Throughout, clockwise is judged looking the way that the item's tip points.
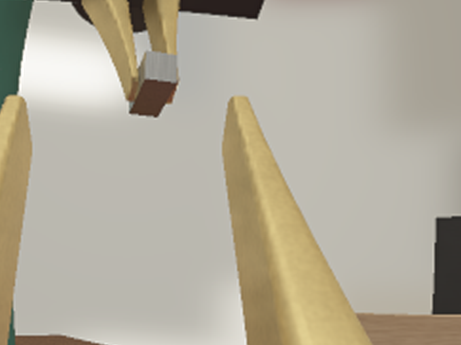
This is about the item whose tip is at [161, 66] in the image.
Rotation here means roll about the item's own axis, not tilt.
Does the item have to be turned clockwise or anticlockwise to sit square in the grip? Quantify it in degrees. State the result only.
5 deg clockwise
